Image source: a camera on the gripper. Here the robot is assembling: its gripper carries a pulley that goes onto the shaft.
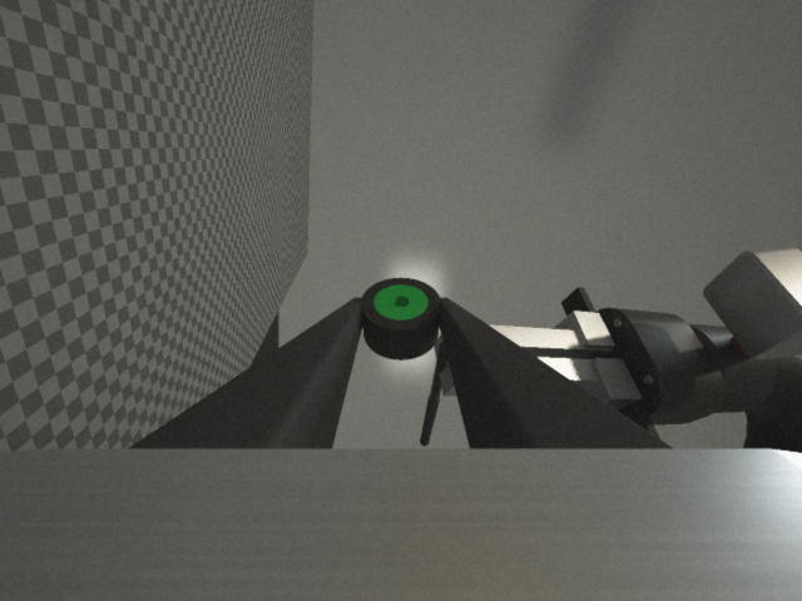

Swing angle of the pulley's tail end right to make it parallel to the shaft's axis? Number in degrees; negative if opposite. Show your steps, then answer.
Leading end at [400, 332]
10 mm back along its center line: [400, 316]
If it were straight, that would be at [401, 320]
The difference has a component of 1.0 px left
At about 2.37 px/mm, that's 1.0 / 2.37 = 0.4 mm
Its tail end leans asin(0.4 / 10) = 2° that way, so its leading end points right
Answer: 2
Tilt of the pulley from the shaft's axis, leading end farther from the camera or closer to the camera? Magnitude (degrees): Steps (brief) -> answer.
Leading end at [400, 332]
10 mm back along its center line: [400, 316]
If it were straight, that would be at [401, 320]
The difference has a component of 4.3 px farther from the camera
At about 1.98 px/mm, that's 4.3 / 1.98 = 2.2 mm
Its tail end leans asin(2.2 / 10) = 13° that way, so its leading end points closer to the camera
Answer: closer, 13°
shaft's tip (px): [445, 345]
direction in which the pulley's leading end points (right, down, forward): [0.00, 0.76, 0.64]
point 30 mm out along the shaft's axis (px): [454, 307]
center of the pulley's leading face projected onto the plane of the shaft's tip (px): [400, 344]
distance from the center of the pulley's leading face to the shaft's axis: 20.8 mm
